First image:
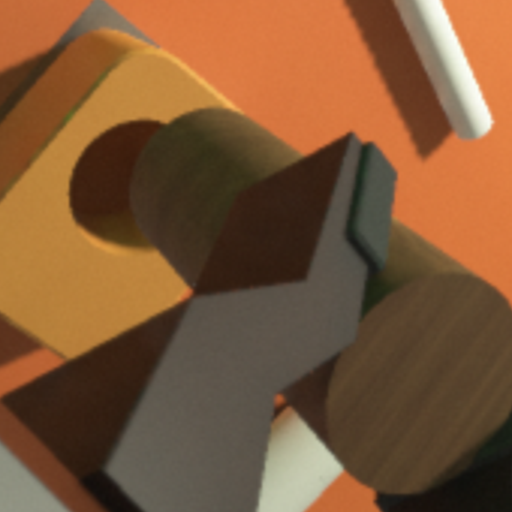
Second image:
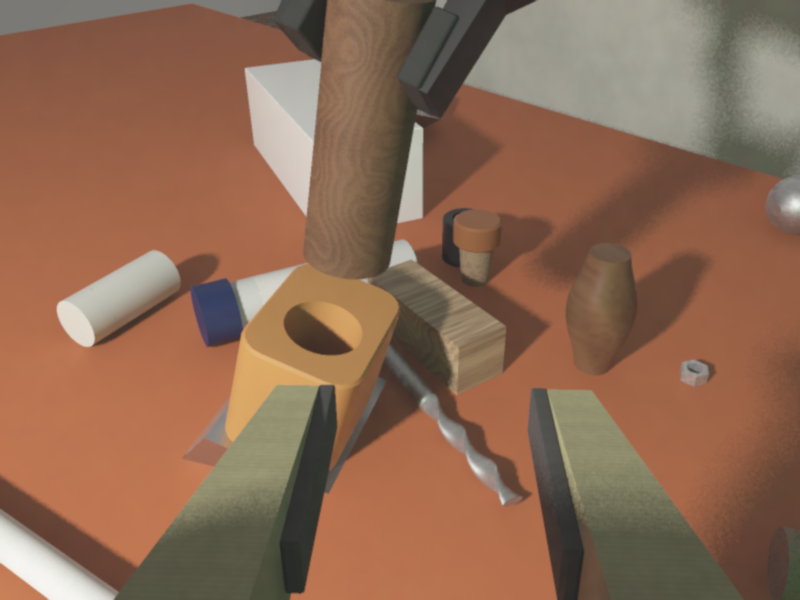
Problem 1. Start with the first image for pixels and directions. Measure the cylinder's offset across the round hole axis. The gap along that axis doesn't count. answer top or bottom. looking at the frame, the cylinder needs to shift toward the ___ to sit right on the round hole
bottom
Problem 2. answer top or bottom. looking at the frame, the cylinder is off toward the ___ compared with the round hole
top
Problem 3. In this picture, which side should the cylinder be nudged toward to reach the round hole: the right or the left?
It should be nudged toward the left.
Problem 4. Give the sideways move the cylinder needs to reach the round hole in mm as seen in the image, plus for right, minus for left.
-3 mm
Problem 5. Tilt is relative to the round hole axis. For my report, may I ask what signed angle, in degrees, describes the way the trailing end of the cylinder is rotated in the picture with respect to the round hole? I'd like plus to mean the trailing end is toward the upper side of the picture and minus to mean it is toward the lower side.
-6°
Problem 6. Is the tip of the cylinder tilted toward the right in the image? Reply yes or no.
no
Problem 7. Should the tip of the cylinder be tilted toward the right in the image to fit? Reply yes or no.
yes
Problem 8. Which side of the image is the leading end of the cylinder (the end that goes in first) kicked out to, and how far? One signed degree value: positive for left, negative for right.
4°
